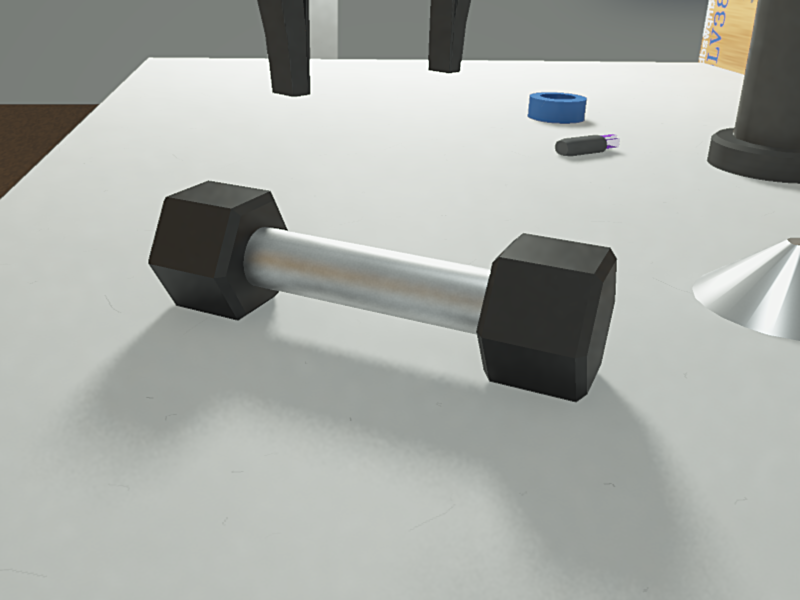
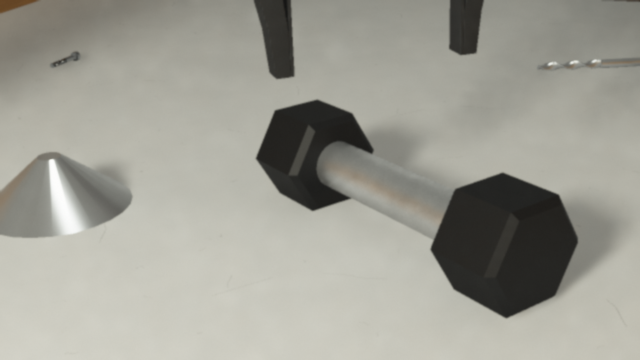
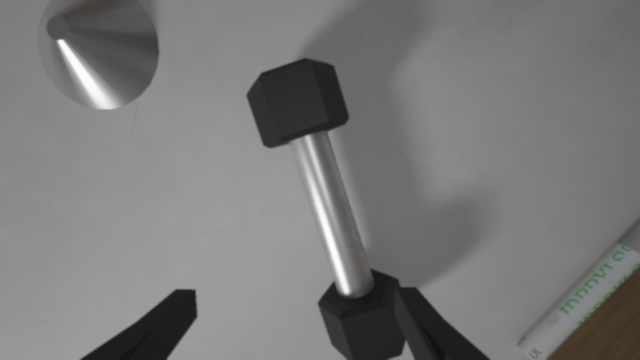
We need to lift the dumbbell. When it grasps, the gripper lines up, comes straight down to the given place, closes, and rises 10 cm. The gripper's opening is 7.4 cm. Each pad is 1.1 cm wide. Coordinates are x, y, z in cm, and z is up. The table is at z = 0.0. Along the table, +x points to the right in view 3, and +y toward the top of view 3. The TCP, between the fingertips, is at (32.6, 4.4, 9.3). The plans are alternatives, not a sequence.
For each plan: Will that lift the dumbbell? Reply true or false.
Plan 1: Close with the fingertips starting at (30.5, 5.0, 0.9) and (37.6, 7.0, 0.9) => true
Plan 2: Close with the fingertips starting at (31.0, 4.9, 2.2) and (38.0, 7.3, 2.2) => true
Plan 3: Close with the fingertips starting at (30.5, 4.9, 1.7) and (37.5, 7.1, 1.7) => true
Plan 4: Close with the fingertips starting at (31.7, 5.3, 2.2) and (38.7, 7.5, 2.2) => true
